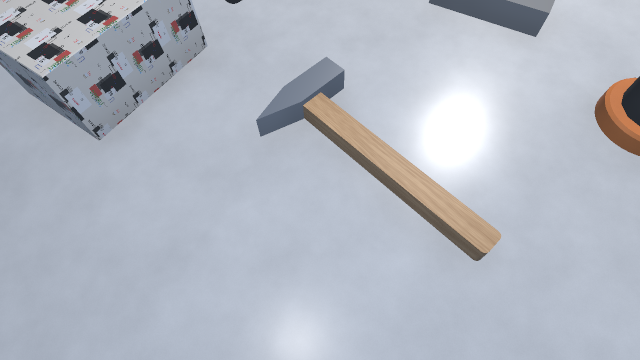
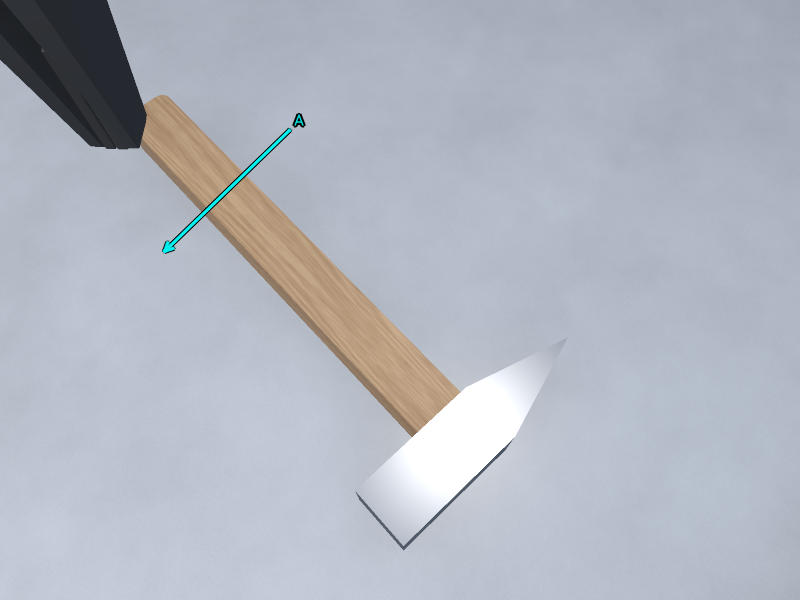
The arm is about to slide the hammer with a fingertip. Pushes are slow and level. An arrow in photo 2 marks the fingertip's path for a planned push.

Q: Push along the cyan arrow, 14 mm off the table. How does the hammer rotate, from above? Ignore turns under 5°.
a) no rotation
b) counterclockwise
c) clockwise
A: b
